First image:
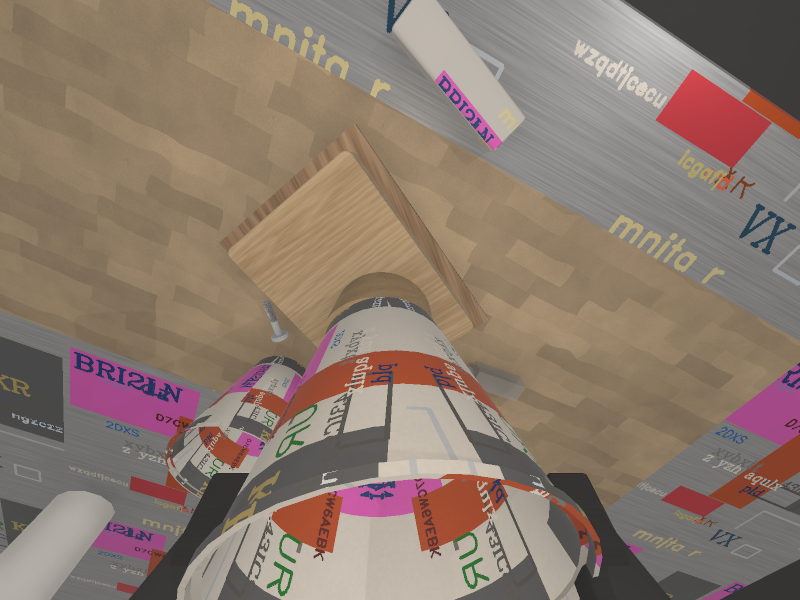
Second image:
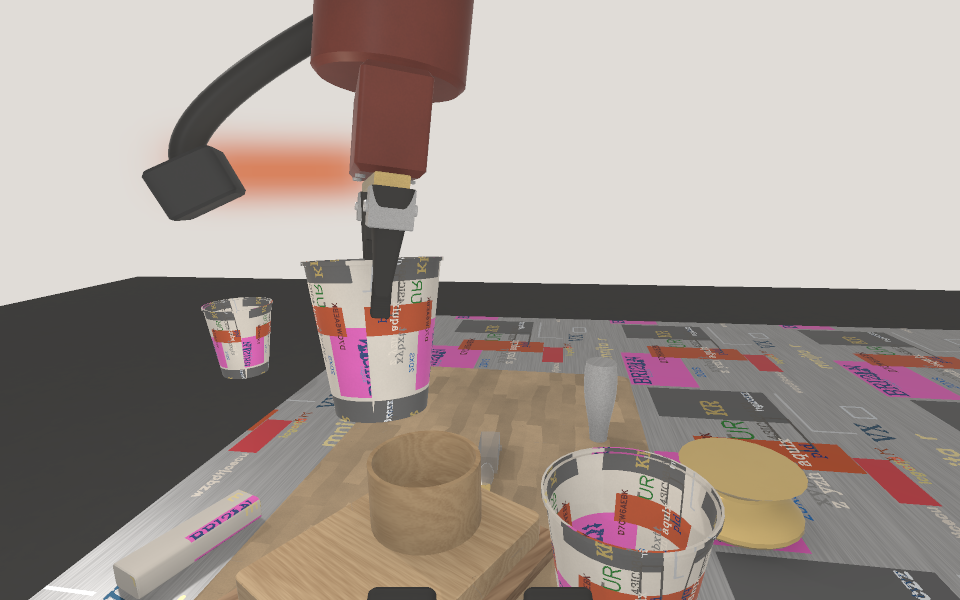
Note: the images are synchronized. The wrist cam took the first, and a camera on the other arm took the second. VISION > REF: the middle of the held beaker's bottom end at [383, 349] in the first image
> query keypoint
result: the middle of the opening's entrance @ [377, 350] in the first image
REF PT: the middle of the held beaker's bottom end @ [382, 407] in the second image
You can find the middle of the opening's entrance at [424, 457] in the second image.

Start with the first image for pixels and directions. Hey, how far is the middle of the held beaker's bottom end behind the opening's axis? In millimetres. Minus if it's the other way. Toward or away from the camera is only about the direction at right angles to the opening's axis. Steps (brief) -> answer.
The first image: tip at [383, 349], opening at [377, 350]
The second image: tip at [382, 407], opening at [424, 457]
Let g be the gap along the axis, d the offset away from the first image's camera, and s the offset to the right in the first image
s ≈ 2.9 mm
In the first image it looks -0.7 mm out along the axis: 0.57 g + 0.82 d - 0.01 s = -0.7
In the second image it looks 27.2 mm out along the axis: 0.87 g - 0.01 d + 0.5 s = 27.2
Solving: g = 29.4 mm, d = -21.2 mm
Answer: -21.2

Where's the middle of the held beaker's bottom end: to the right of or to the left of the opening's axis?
Right
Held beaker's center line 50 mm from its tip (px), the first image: [390, 458]
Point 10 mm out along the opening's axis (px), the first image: [375, 361]
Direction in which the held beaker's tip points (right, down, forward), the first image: [-0.09, -0.43, 0.90]
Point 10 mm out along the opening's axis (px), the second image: [423, 440]
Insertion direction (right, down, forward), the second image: [0.01, 0.98, 0.22]
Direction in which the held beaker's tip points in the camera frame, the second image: [0.03, 0.99, 0.10]
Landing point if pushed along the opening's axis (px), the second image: [385, 457]
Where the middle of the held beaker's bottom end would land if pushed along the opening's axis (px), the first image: [388, 316]

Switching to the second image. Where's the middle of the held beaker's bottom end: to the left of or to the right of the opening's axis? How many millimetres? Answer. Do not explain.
Left, 21.1 mm

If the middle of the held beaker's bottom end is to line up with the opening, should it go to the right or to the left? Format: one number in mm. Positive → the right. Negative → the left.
21.1
